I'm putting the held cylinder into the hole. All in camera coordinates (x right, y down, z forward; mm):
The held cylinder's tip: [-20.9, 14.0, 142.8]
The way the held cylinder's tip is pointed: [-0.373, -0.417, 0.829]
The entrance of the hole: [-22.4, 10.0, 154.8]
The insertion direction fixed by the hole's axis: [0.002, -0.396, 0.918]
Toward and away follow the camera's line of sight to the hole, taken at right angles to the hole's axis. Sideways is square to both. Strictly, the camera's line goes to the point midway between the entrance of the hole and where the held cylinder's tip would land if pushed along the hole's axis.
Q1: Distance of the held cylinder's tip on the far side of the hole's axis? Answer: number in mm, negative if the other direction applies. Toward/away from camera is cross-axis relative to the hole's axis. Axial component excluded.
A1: -1.5
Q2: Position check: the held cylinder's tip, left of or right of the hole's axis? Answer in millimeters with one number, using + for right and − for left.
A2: 1.1
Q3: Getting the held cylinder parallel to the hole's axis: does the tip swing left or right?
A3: right
